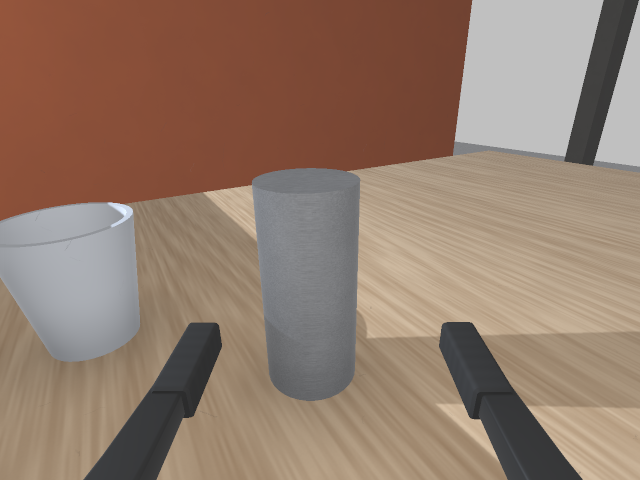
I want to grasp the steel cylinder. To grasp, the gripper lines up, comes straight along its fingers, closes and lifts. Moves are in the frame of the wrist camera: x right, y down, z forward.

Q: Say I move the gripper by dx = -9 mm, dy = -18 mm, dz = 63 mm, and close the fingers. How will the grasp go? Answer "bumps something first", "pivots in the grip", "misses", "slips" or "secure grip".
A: slips

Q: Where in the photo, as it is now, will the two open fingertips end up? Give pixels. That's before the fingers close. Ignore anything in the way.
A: (240, 250) and (364, 250)

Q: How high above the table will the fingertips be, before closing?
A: 78 mm

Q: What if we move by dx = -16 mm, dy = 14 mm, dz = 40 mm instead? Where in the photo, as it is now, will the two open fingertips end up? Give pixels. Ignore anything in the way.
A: (207, 343) and (354, 343)

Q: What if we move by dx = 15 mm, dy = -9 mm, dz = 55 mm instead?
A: (298, 272) and (430, 272)

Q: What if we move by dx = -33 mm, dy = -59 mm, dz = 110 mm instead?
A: (215, 171) and (309, 170)

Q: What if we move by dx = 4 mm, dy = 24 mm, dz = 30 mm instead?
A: (259, 387) and (421, 387)
